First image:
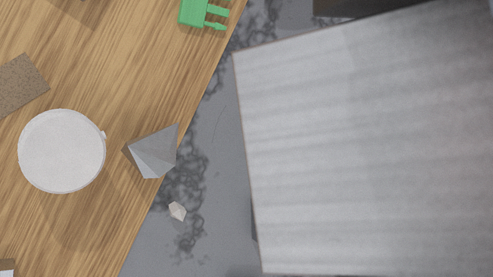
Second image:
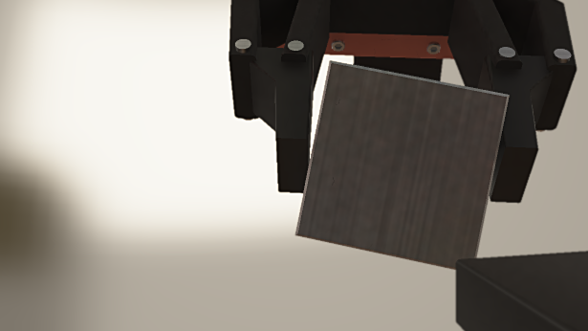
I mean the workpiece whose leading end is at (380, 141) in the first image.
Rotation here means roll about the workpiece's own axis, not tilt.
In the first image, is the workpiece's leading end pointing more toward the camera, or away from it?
Away
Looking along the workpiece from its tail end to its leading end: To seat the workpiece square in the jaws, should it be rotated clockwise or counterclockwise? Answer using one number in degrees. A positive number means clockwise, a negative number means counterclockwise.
+9.1
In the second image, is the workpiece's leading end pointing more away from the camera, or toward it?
Toward
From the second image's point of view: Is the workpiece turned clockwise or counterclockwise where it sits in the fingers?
Clockwise
